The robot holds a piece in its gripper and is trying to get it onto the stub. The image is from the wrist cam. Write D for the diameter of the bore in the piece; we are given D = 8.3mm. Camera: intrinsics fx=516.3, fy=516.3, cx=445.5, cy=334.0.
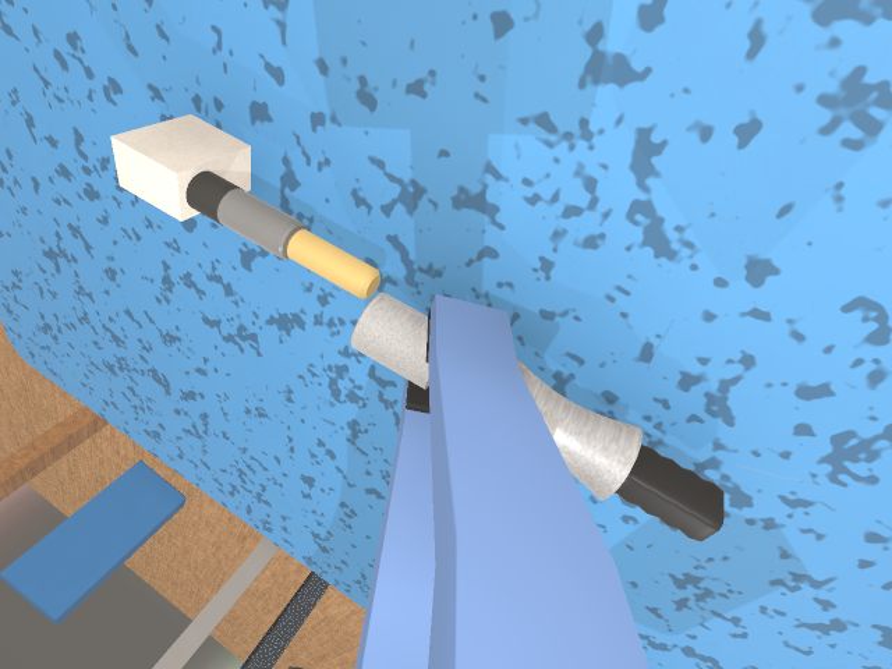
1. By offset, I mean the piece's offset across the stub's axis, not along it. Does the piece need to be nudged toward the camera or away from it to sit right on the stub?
Toward it

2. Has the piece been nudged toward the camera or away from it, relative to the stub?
Away from it

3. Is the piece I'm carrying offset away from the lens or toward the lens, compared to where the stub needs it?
It's offset away from the lens.

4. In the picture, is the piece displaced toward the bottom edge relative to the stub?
Yes

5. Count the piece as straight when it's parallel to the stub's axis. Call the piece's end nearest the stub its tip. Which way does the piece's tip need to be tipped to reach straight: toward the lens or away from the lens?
Away from the lens, by 4.3°.

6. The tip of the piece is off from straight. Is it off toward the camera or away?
toward

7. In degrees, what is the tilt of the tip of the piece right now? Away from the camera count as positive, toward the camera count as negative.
-4.3°
